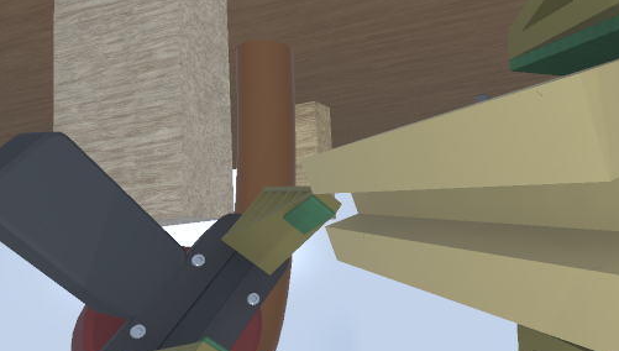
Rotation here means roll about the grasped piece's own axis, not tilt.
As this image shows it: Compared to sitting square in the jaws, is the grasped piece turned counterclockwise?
yes

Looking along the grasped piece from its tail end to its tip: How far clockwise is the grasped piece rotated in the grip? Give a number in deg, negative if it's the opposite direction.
-18

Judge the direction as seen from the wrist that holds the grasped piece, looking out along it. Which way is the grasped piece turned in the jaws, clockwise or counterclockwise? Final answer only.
counterclockwise
